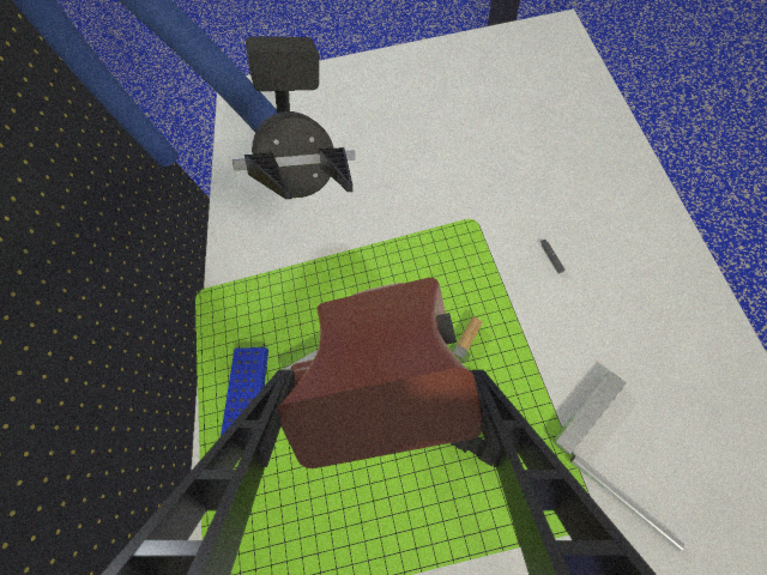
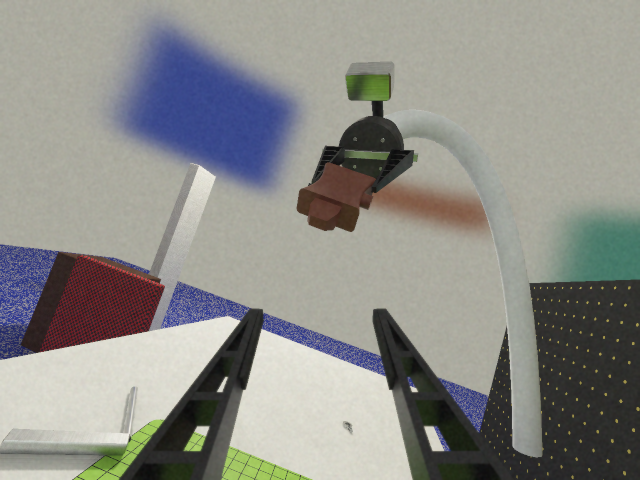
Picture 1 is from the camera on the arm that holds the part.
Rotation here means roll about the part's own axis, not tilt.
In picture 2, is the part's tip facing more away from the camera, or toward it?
toward

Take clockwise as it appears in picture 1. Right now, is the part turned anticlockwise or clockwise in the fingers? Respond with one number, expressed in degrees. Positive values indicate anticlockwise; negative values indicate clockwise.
15

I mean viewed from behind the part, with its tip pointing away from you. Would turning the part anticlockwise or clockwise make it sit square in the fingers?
clockwise
